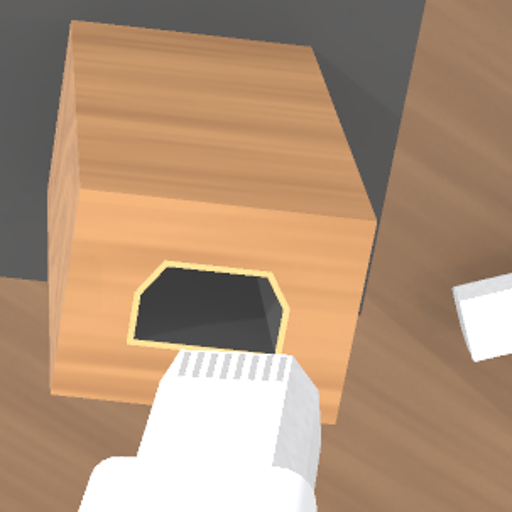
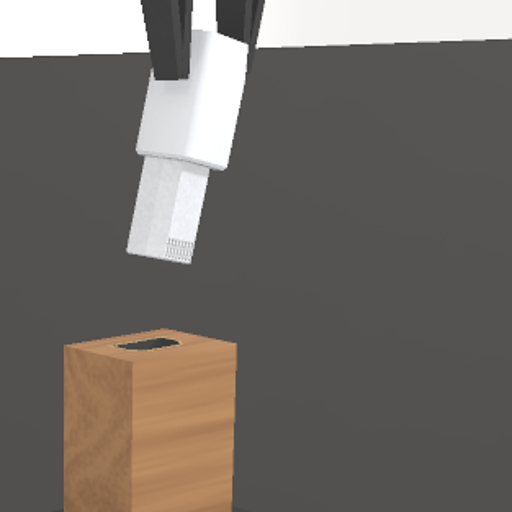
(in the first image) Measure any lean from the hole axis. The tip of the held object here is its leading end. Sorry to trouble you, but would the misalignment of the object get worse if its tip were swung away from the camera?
Yes

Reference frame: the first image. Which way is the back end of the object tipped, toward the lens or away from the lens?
Toward the lens

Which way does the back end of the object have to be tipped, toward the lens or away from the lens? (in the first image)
Away from the lens

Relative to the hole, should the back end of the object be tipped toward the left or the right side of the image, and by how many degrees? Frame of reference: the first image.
Toward the right side, 13.1 degrees

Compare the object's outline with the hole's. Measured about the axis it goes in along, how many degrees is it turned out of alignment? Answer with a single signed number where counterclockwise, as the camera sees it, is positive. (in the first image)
+12.4 degrees

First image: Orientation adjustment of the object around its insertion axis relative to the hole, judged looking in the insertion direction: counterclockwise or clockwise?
clockwise

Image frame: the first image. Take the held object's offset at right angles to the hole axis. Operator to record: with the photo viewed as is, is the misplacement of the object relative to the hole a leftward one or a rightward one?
Rightward

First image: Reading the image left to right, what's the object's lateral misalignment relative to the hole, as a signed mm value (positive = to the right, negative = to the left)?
+1.1 mm

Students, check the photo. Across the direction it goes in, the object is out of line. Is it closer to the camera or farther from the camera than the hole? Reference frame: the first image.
Closer

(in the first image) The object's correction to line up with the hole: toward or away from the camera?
Away
